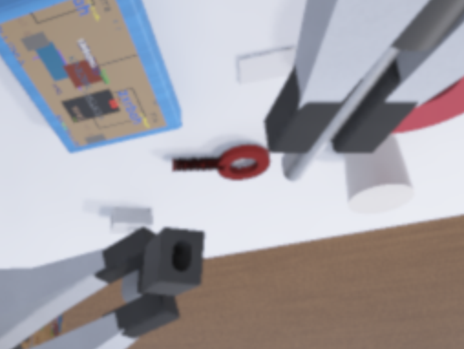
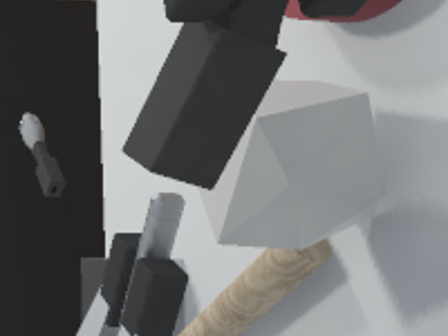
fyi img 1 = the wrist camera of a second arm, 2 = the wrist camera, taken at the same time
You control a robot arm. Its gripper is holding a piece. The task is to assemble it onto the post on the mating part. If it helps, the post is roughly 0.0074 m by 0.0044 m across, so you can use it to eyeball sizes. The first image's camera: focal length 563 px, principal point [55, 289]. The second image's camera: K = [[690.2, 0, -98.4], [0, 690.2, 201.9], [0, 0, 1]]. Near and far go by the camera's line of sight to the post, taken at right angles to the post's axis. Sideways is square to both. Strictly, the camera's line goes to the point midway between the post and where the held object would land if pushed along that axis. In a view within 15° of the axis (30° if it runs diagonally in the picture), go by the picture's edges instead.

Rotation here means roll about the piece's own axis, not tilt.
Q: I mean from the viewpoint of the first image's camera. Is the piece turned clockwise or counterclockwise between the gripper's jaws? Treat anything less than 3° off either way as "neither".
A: clockwise
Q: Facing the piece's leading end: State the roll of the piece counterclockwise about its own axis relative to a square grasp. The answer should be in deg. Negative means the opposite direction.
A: -15
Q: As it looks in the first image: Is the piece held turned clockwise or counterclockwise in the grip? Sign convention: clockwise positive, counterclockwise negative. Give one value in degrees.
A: 15
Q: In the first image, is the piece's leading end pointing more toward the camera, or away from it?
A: toward
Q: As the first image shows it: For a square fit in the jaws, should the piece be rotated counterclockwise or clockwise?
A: counterclockwise
